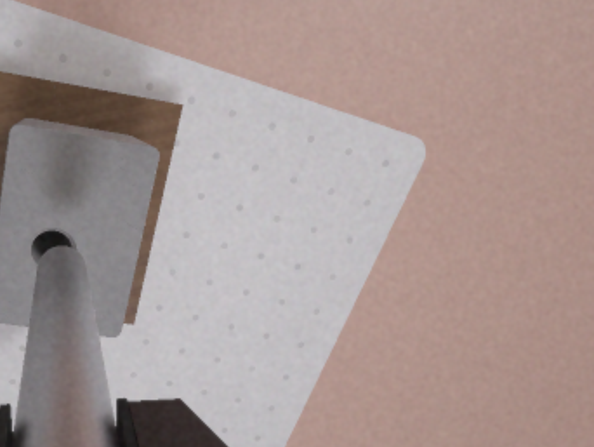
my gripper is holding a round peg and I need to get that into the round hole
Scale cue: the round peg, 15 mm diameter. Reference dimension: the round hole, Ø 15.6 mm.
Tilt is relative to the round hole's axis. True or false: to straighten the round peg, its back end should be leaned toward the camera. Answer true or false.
false
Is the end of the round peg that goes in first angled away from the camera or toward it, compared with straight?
away
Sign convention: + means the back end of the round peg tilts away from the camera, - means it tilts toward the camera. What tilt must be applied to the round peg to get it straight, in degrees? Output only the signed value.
+3
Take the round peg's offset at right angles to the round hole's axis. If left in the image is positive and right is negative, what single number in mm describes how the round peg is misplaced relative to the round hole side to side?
-3.4 mm
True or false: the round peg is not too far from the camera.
True
